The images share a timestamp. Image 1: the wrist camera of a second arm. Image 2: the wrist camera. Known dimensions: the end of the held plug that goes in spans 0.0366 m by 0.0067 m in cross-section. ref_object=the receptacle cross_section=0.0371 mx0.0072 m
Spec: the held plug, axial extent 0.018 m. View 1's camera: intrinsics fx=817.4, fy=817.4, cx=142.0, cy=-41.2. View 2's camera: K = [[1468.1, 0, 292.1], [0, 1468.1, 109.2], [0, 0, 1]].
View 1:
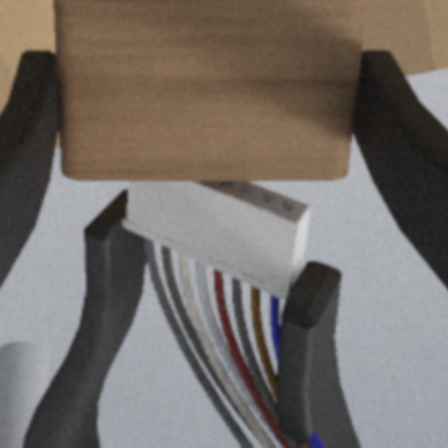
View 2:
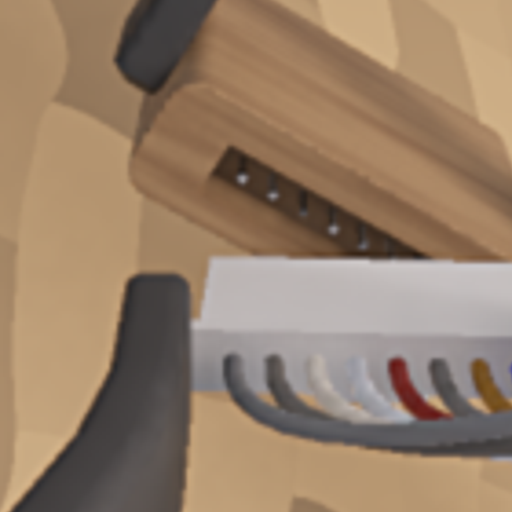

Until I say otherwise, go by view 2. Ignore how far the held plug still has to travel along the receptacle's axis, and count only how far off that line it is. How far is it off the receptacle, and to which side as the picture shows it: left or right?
2.0 mm to the right
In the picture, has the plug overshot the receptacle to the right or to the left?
It has overshot to the right.
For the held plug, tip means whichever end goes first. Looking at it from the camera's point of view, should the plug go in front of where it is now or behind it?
front
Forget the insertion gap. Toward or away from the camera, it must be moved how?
Toward the camera
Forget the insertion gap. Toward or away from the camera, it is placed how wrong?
Too far away from the camera
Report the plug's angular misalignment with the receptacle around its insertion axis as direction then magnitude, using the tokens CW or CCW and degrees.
CCW 31
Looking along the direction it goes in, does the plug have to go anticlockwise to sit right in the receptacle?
No
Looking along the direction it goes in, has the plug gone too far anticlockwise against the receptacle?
Yes
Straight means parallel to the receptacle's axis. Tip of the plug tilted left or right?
Right
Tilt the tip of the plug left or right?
Left
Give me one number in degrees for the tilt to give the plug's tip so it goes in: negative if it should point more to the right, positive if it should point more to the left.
+2°
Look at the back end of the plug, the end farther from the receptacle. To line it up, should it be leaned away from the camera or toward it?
Away
